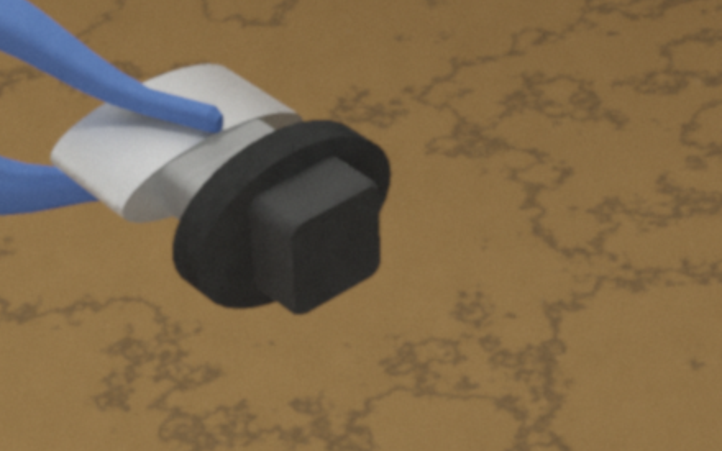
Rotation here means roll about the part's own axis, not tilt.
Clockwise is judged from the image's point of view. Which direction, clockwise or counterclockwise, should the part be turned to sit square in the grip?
clockwise
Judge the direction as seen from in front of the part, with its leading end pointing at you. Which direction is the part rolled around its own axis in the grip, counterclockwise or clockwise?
counterclockwise
